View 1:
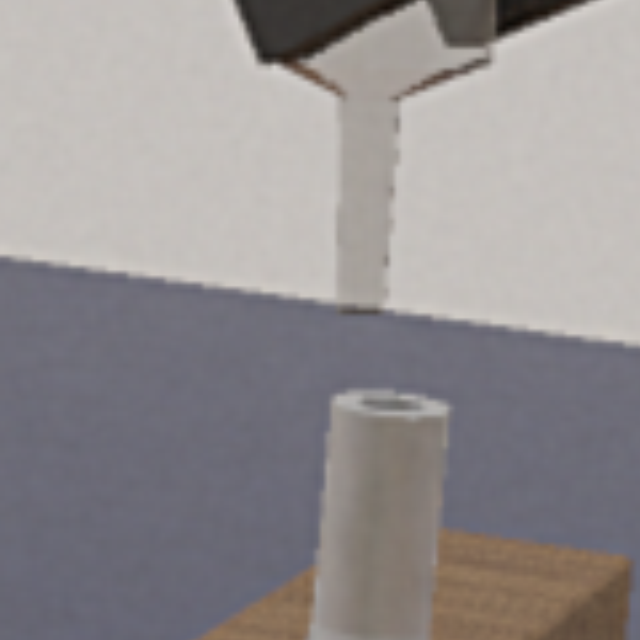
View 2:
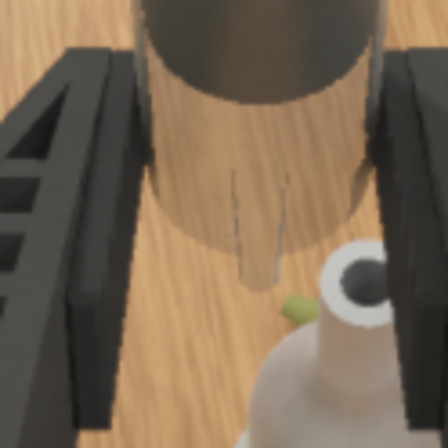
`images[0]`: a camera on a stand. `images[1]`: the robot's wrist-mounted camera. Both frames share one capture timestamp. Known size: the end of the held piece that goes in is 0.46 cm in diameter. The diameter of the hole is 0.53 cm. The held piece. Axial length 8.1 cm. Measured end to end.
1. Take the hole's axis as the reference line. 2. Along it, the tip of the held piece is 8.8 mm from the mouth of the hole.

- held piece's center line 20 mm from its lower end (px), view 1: (373, 44)
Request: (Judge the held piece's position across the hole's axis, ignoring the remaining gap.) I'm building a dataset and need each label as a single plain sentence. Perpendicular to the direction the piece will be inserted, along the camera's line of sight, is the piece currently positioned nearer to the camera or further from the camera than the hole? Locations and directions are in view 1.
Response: It is positioned nearer to the camera.
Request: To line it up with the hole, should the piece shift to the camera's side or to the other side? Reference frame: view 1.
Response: the other side
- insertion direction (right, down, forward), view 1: [-0.09, 0.99, 0.04]
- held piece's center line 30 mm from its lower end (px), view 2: (259, 79)
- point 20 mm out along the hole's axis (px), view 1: (414, 147)
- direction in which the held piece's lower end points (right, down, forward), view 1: [-0.05, 1.00, 0.01]
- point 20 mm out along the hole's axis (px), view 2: (381, 181)
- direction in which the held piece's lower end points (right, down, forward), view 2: [0.00, 0.58, 0.81]
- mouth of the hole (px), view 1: (391, 404)
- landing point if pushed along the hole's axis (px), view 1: (349, 428)
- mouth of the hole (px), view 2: (367, 282)
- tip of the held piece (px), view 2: (258, 274)
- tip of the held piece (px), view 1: (359, 312)
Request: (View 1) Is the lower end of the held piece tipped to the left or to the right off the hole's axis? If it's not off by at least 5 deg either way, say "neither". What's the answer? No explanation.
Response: neither
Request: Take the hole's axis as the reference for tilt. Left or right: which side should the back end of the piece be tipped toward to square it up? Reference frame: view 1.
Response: Right
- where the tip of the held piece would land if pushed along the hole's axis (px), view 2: (258, 315)
